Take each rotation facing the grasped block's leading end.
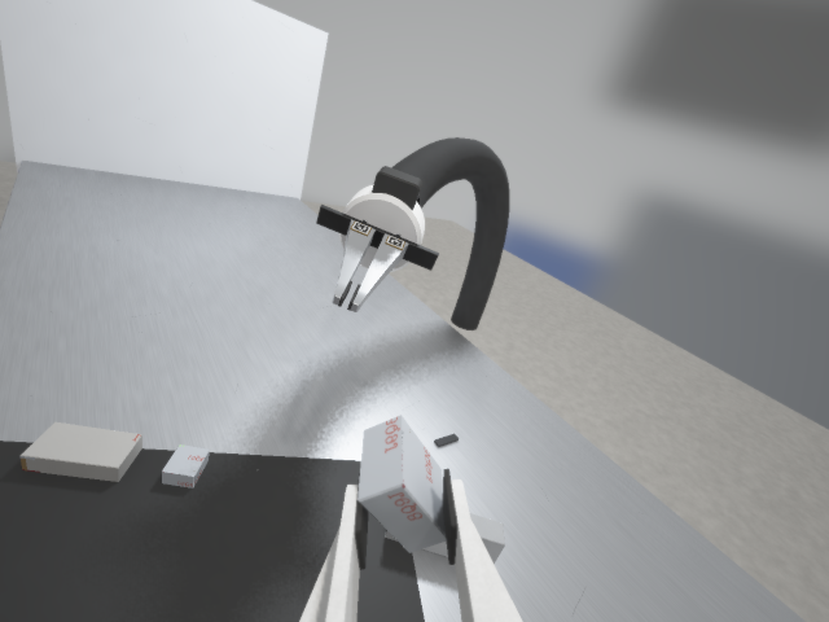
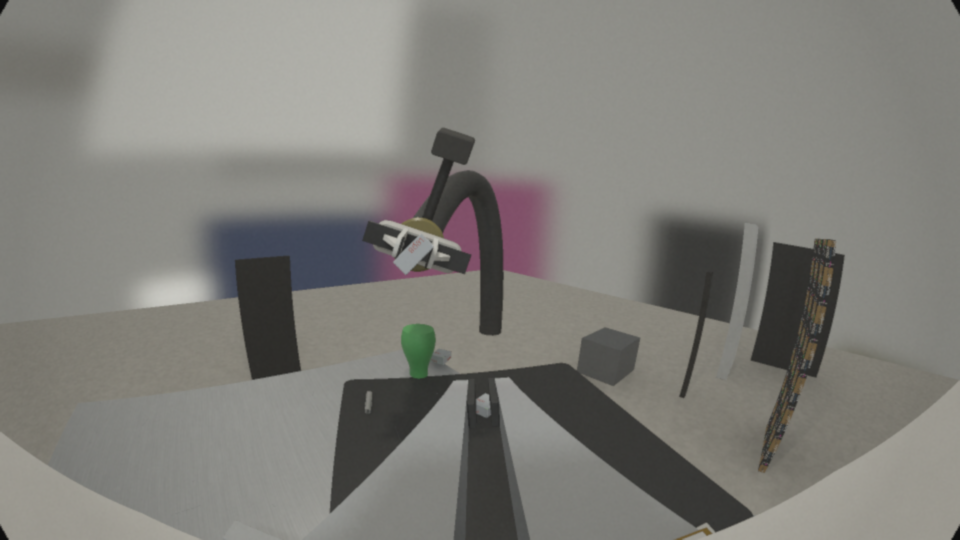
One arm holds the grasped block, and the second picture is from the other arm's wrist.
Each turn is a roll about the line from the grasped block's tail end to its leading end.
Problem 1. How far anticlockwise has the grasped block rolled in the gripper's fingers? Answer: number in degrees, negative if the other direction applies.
-27

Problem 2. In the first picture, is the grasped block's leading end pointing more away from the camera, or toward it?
away
